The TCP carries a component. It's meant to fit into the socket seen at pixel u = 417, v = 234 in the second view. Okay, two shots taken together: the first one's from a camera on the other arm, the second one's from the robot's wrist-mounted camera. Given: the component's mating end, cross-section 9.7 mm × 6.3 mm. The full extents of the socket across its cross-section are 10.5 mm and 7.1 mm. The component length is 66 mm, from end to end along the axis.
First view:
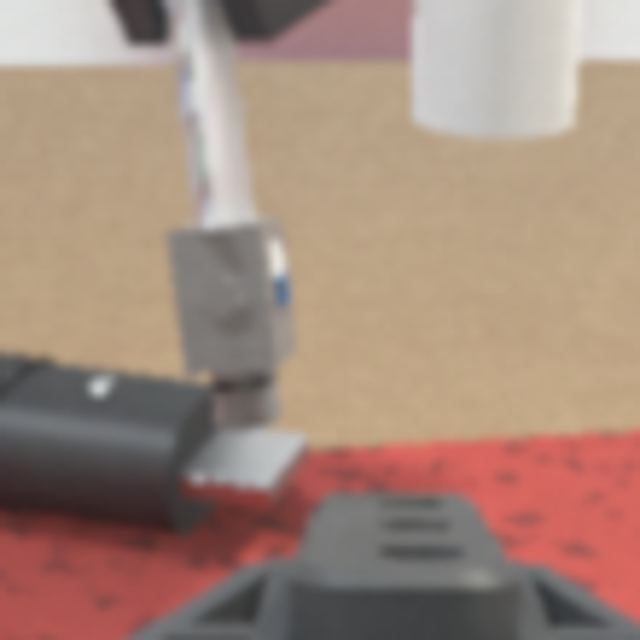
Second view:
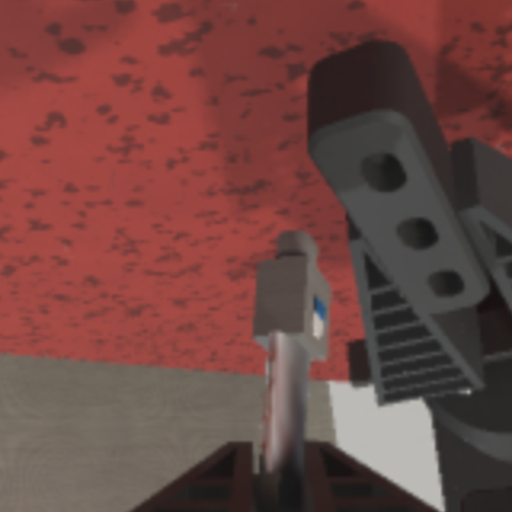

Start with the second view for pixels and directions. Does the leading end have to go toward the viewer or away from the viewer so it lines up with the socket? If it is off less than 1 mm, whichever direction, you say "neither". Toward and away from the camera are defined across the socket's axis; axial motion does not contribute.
Away
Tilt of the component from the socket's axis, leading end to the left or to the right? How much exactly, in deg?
Right, 4°
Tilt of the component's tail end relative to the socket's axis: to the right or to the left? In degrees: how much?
Left, 4°
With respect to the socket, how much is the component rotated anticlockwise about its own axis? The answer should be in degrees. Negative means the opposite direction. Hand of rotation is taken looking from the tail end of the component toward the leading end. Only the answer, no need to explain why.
-6
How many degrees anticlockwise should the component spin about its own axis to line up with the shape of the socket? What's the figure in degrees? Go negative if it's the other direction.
6
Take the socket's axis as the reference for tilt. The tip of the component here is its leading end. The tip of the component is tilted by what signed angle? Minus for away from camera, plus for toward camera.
+8°
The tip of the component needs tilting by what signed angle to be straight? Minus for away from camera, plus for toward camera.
-8°
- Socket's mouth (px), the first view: (414, 524)
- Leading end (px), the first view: (250, 423)
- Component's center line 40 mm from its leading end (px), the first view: (200, 20)
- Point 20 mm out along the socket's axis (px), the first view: (417, 310)
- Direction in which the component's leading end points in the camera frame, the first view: [0.09, 0.96, 0.27]
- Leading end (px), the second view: (297, 241)
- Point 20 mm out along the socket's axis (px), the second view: (421, 324)
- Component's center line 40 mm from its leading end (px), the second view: (283, 454)
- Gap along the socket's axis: 8 mm
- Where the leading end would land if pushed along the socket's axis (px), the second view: (298, 204)
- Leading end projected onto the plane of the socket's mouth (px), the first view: (250, 502)
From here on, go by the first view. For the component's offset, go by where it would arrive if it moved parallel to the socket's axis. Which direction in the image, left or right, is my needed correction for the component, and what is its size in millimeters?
Right, 17 mm
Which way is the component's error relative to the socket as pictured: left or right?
Left
